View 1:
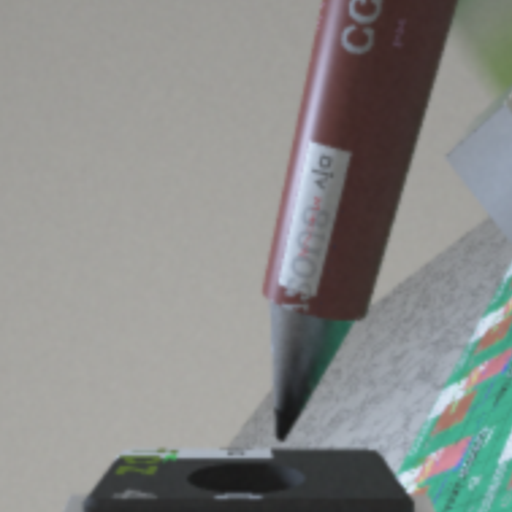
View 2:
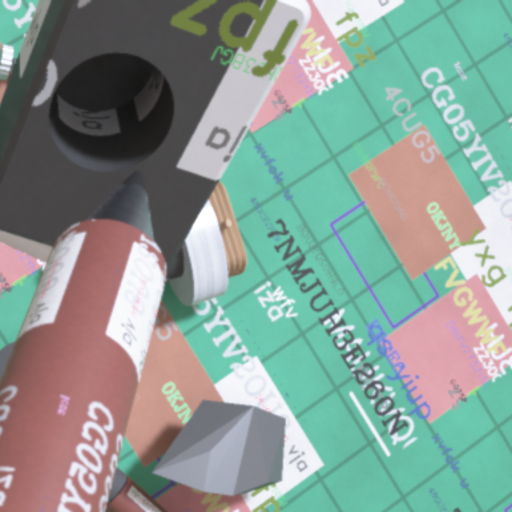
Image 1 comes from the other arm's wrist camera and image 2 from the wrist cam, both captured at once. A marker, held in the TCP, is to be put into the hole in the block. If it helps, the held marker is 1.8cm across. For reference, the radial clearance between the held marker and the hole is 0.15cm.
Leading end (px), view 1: (280, 439)
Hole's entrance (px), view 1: (246, 477)
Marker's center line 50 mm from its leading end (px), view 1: (355, 138)
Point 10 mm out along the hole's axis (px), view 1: (245, 421)
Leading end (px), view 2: (138, 175)
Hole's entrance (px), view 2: (111, 114)
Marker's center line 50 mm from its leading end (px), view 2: (70, 378)
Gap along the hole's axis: 0.0053 m
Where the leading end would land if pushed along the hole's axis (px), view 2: (134, 160)
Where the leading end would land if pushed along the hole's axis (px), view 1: (280, 467)
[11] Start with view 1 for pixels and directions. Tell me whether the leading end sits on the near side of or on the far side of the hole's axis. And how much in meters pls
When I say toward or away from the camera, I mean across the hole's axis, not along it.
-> Far side, 0.0074 m
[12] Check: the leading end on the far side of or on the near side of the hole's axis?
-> Far side
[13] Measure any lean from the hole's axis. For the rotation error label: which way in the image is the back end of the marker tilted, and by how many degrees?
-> Right, 12°
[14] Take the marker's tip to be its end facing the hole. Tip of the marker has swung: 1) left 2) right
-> 1
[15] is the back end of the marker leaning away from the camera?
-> no
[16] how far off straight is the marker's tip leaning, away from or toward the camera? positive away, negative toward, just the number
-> +12°
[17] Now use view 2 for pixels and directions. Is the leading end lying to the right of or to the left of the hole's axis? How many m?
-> Right, 0.0023 m
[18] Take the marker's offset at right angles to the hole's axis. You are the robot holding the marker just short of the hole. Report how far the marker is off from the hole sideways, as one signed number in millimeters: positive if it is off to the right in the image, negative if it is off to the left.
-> +2.3 mm
